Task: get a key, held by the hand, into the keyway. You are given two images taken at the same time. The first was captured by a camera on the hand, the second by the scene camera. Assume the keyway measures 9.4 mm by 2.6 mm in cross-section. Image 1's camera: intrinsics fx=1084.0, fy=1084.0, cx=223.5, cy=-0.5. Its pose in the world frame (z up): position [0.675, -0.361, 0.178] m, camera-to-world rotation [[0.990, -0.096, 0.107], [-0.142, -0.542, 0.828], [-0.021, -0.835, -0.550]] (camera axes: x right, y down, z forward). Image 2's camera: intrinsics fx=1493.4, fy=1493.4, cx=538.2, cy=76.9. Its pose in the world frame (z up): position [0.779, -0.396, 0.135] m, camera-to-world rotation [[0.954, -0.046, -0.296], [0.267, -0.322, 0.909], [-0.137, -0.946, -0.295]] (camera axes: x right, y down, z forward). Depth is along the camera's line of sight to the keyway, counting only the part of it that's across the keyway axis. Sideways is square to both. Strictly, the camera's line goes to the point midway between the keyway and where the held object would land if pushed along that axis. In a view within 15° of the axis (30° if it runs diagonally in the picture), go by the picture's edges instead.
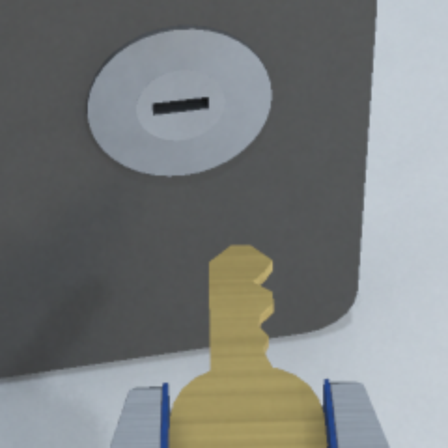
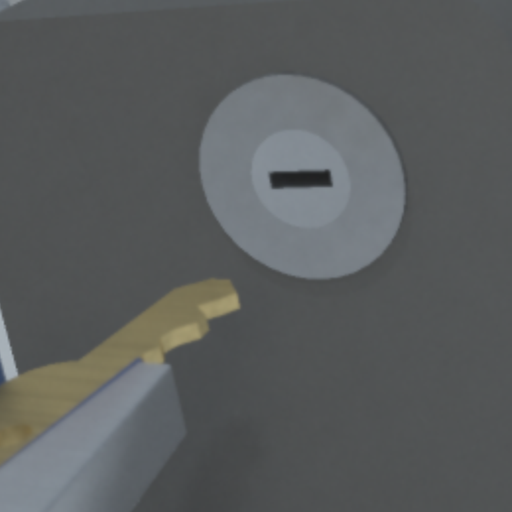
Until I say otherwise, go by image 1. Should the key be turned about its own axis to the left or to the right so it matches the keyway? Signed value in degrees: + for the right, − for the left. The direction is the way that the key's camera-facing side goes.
0

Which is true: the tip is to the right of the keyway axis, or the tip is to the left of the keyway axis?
right

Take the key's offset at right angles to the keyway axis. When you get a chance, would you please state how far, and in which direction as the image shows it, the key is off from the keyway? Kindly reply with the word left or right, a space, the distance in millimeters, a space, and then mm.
right 4.1 mm
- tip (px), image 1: [240, 250]
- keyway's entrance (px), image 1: [180, 105]
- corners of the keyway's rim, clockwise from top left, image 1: [152, 103], [208, 96], [209, 108], [152, 115]
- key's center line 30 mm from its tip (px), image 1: [247, 440]
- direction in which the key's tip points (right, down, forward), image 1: [-0.01, -0.55, 0.84]
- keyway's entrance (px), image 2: [300, 179]
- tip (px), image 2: [221, 286]
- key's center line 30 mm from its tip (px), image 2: [51, 420]
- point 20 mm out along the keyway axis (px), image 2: [238, 239]
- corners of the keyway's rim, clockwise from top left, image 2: [268, 171], [330, 169], [333, 186], [271, 188]
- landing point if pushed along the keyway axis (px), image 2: [328, 178]
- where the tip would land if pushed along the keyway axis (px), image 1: [205, 103]
